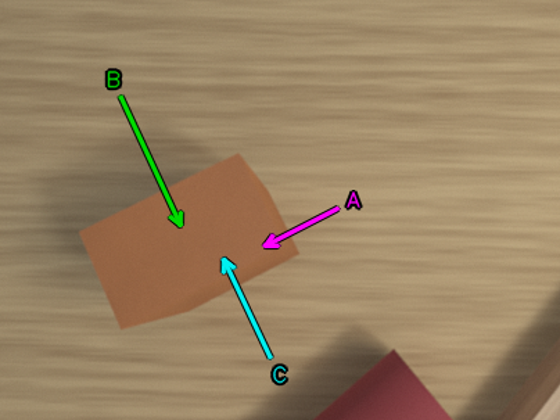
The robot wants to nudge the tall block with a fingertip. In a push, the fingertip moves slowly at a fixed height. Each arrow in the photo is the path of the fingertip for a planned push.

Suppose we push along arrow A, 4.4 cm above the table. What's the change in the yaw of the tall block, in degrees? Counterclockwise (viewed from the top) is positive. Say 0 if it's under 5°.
-15
